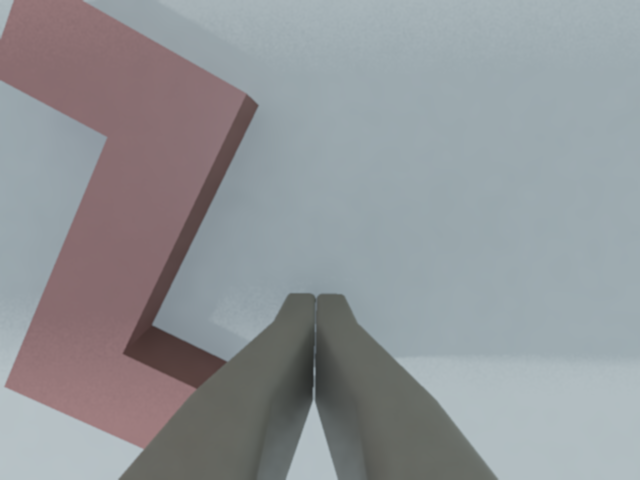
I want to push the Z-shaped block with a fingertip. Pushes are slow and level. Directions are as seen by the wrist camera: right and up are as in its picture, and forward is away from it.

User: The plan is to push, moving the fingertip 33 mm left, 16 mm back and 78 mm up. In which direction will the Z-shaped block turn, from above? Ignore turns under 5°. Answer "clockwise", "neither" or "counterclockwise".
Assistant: counterclockwise
